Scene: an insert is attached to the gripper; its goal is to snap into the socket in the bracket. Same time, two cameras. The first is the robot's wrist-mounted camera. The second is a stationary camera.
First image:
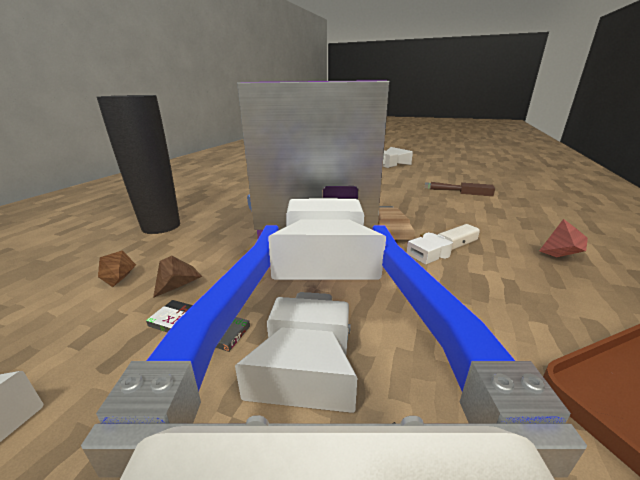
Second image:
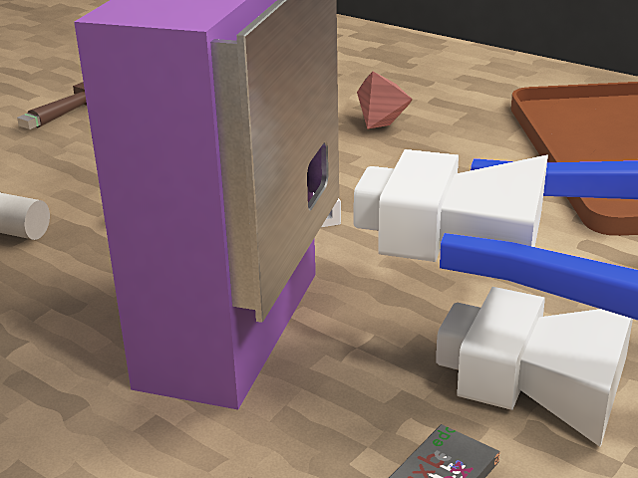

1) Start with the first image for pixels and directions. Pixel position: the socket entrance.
[340, 199]
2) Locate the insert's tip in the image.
[323, 209]
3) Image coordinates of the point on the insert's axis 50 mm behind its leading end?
[325, 242]
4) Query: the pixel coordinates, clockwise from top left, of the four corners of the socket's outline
[322, 186], [358, 186], [357, 211], [322, 211]
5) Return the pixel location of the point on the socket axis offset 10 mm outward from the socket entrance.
[341, 203]
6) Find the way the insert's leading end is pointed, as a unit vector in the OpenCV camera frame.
[-0.01, -0.46, 0.89]
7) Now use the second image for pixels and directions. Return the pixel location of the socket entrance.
[318, 175]
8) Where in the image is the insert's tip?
[361, 196]
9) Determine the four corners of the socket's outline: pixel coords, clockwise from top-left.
[327, 139], [328, 182], [308, 212], [307, 167]
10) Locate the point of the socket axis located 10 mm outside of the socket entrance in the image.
[342, 178]
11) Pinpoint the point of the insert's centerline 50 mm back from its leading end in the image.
[492, 212]
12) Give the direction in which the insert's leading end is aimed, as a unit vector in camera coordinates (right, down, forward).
[-0.96, -0.13, 0.25]
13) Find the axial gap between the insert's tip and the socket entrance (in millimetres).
21 mm
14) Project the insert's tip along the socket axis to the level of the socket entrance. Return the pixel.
[308, 190]
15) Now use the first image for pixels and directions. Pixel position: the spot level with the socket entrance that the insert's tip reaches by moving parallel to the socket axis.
[323, 199]
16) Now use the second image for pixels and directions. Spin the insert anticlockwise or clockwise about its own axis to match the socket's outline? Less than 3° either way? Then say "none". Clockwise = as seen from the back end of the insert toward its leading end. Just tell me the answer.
none
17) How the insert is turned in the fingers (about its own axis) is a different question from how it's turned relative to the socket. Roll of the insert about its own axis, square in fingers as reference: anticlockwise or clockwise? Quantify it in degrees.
Clockwise, 1°
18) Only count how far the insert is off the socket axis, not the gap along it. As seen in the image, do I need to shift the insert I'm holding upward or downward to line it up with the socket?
upward
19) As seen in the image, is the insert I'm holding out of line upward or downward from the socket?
downward
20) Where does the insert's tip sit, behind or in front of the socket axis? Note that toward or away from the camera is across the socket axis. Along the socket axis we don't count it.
In front
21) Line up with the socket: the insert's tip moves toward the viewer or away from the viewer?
Away
